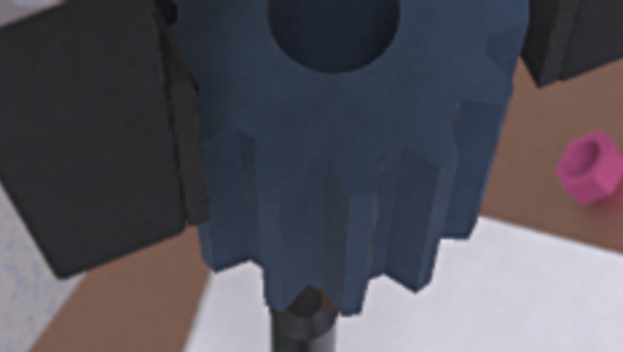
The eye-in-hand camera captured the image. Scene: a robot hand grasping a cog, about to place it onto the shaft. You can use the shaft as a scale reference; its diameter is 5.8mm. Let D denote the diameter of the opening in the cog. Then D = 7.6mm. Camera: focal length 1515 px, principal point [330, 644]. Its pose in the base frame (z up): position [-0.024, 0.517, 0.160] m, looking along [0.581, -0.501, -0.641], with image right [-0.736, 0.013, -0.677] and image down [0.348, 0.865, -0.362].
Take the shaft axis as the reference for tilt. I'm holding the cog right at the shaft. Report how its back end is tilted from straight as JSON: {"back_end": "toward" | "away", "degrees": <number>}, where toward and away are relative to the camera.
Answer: {"back_end": "toward", "degrees": 6}
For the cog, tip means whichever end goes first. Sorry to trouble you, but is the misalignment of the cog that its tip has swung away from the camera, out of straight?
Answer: Yes
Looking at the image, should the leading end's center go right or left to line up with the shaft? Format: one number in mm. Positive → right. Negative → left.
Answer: -1.5
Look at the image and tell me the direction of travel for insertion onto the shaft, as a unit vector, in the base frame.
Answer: [0.67, -0.28, -0.69]
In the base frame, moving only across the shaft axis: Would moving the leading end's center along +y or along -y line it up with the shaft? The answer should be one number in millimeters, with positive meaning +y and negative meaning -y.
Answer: +0.5
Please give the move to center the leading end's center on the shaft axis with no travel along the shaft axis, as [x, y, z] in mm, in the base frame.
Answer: [1.2, 0.5, 0.9]
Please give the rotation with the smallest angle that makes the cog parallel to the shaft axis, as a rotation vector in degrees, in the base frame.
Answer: [4, 0, 4]
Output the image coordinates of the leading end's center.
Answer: [328, 163]
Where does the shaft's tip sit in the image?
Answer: [304, 300]
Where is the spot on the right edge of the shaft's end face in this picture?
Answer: [322, 301]
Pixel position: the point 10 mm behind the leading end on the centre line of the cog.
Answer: [330, 91]
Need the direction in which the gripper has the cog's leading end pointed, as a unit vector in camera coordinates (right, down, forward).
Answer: [-0.02, 0.14, 0.99]
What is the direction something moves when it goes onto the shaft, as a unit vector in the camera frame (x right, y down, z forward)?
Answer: [-0.03, 0.24, 0.97]
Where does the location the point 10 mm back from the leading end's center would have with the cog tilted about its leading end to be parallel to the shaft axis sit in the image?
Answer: [331, 77]
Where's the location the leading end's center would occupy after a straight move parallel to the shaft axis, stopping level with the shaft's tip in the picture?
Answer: [322, 294]
